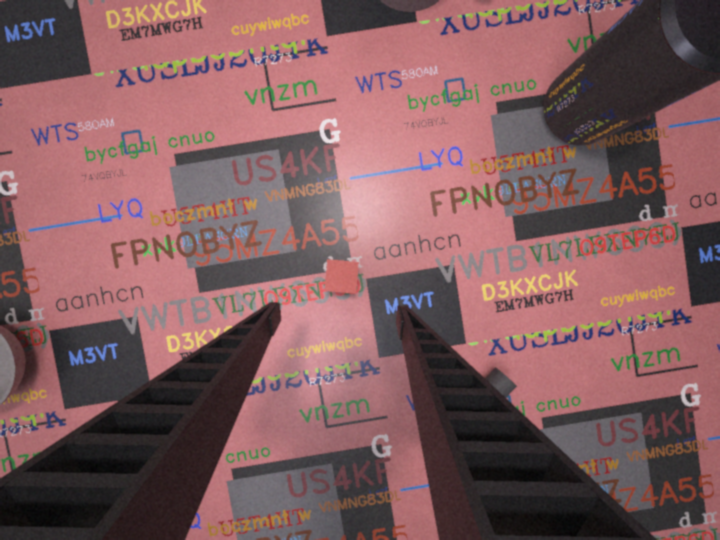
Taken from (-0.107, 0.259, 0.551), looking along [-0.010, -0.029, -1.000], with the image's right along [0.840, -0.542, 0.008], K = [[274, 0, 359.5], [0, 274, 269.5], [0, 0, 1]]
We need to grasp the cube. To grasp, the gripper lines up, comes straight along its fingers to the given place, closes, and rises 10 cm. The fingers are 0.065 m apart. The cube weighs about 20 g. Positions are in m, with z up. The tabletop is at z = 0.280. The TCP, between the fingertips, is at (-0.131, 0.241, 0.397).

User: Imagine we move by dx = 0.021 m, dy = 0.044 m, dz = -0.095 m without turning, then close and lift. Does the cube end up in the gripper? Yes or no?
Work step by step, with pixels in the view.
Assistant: Open fingertips: (302, 238) and (374, 240)
Their height above the table: 0.022 m
Way in: clear.
Between the pads: nothing. They close 0.009 m to the side of it.
Answer: No

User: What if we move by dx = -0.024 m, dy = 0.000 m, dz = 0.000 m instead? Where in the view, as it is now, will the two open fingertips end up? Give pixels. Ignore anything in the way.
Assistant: (244, 334) and (360, 337)

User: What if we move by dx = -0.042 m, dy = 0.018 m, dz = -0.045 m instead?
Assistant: (236, 310) and (326, 313)
